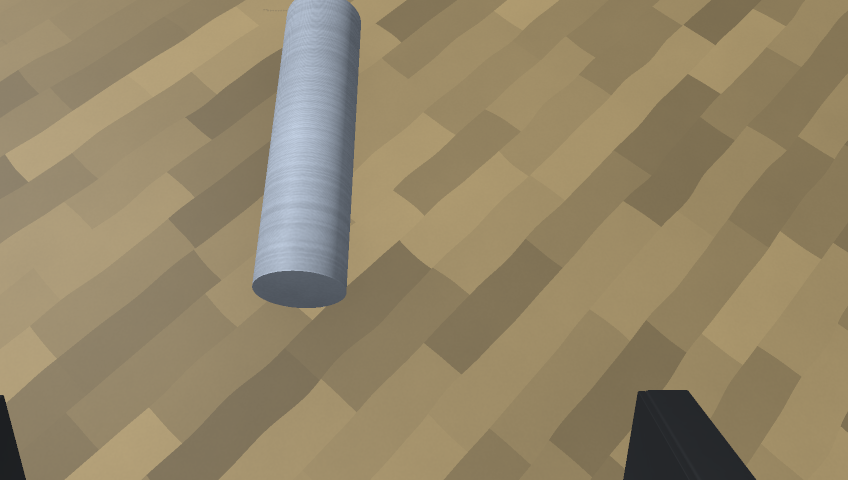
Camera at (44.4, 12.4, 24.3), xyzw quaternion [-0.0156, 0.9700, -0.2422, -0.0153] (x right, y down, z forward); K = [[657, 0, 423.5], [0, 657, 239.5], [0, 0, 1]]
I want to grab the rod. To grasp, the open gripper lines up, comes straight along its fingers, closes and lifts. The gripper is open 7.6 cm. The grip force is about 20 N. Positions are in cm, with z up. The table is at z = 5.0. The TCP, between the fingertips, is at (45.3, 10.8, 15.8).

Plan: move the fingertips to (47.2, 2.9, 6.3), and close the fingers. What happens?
It's held firmly, and lifts cleanly.

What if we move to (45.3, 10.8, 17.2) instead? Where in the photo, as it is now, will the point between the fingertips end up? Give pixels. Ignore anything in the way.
(317, 417)
